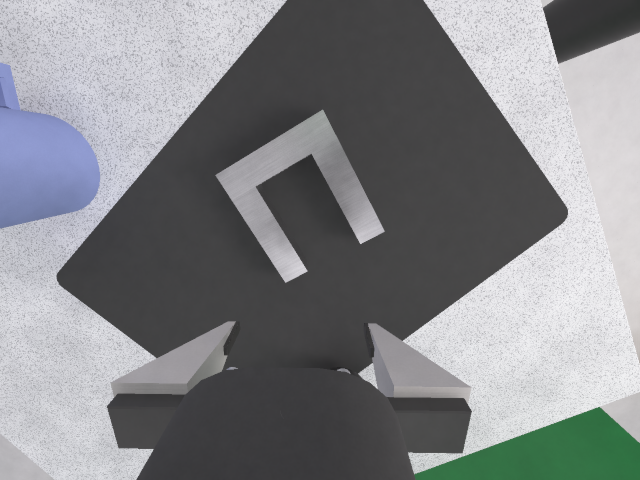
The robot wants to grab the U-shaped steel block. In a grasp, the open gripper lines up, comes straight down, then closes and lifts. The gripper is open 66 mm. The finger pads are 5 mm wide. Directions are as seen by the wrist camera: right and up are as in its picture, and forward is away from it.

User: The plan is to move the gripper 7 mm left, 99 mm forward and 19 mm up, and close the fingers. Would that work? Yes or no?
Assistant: No

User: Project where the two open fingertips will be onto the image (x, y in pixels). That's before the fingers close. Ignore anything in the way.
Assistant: (264, 270) and (338, 271)

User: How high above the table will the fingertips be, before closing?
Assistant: 4 mm

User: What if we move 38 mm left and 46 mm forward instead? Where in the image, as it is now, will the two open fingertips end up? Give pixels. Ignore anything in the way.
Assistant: (205, 305) and (299, 306)

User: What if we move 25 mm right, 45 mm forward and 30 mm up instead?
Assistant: (294, 262) and (388, 263)

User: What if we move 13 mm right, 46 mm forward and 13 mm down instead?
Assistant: (277, 324) and (371, 325)

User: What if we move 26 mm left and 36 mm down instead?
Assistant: (191, 392) and (314, 393)

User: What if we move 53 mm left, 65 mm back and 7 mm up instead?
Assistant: (1, 367) and (220, 370)

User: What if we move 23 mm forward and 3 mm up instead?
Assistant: (251, 308) and (357, 309)

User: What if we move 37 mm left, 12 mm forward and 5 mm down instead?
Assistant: (183, 326) and (296, 328)

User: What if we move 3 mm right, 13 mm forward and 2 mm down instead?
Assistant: (252, 321) and (365, 322)
